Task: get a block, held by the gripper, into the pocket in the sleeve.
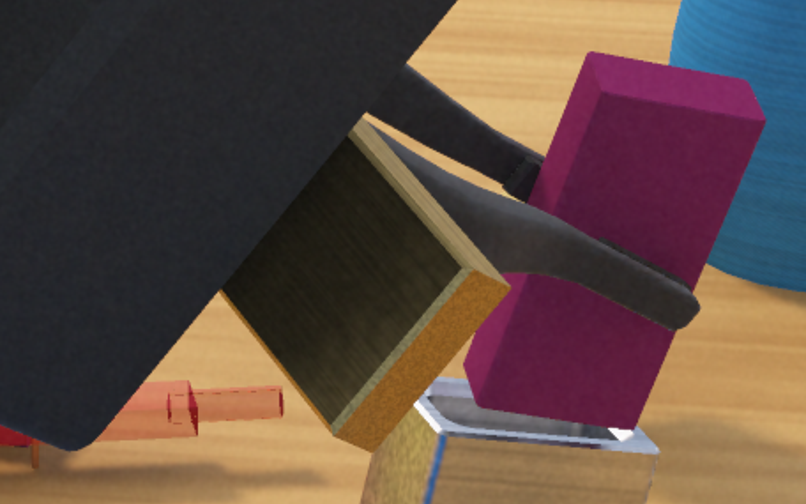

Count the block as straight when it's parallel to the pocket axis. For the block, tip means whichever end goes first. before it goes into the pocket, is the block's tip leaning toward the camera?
no
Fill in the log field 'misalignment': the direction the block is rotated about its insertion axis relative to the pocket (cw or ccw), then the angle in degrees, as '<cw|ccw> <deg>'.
cw 5
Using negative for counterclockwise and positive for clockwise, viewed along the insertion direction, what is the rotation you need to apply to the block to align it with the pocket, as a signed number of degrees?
-5°
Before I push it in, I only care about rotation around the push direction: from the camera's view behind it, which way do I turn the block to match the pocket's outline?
Counterclockwise
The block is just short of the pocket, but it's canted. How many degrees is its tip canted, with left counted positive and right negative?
+7°
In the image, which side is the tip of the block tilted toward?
Left
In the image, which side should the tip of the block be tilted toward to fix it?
Right
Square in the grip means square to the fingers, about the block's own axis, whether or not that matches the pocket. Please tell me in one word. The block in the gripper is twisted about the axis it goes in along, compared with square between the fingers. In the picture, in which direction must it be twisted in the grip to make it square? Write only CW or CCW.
CCW
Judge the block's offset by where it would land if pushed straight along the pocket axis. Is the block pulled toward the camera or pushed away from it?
pulled
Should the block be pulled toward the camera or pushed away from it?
pushed
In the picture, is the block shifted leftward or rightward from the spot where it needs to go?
It's shifted rightward.
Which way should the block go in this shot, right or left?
It should go left.
